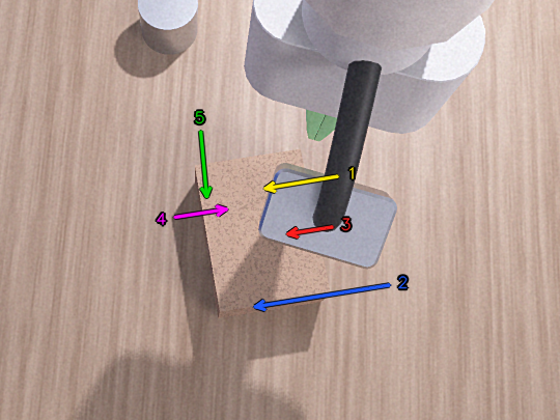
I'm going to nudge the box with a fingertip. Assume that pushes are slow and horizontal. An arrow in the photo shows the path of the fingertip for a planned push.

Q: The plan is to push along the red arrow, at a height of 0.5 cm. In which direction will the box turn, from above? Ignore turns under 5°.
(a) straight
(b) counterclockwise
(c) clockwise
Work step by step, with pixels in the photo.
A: The push goes from [332, 227] to [288, 233].
In the photo, it goes mostly left.
The center of mass is at [258, 234]. Projected to the push's height, it's at [257, 238].
The push's line passes through the center of mass.
Pushing left, through the center of mass, slides it with almost no turn.
Answer: a
